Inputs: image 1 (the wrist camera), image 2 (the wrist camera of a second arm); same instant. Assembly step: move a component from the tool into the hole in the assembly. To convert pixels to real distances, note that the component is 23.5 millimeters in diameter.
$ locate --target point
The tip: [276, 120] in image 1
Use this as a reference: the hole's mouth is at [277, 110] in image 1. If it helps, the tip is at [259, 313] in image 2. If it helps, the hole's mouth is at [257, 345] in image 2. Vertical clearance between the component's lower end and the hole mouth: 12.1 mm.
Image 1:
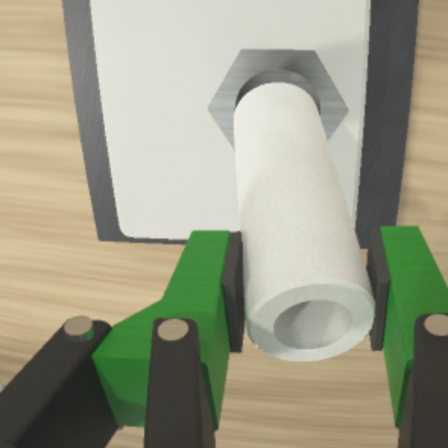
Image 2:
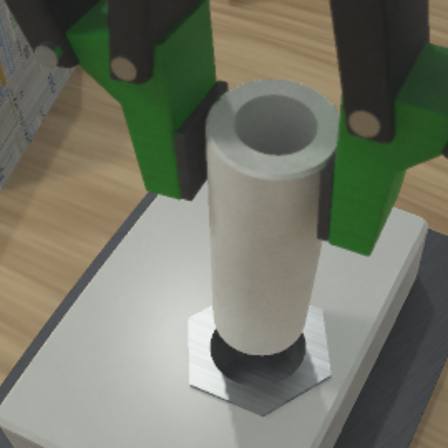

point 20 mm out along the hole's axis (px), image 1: [275, 138]
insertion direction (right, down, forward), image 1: [0.06, -0.46, 0.89]
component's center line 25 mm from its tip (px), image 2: [264, 262]
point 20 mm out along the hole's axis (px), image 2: [256, 298]
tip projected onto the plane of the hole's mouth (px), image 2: [260, 340]
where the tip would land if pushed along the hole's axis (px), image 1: [277, 104]
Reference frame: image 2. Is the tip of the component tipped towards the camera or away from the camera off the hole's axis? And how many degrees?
10° away
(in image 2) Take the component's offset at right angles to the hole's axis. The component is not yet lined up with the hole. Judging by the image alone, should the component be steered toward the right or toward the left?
Toward the left
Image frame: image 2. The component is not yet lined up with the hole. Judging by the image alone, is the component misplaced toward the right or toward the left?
Toward the right
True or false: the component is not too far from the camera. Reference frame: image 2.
False
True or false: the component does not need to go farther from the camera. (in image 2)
True
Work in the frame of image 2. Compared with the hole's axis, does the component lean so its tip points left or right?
left
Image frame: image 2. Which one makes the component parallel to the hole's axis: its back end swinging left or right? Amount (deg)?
3° left
